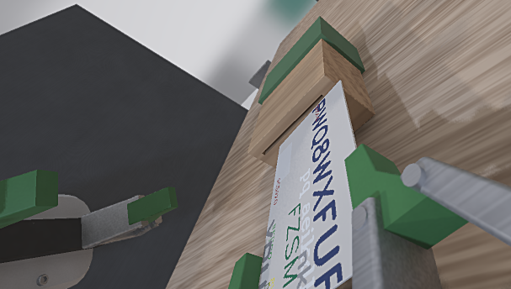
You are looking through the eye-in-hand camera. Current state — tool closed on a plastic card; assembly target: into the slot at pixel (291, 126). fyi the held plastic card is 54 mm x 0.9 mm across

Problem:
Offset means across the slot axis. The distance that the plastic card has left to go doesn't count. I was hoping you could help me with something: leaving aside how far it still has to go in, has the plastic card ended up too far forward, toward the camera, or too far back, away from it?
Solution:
forward
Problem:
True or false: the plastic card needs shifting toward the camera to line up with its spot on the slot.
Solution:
False
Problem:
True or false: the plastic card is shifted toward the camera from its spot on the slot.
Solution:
True
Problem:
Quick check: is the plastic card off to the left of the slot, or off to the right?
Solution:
It's off to the right.
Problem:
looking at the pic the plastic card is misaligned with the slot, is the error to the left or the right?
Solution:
to the right
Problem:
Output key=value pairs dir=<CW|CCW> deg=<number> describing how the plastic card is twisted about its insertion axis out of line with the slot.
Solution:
dir=CCW deg=3
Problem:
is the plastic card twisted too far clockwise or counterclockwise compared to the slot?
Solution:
counterclockwise
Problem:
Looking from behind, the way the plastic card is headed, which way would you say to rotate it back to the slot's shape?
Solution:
Clockwise.
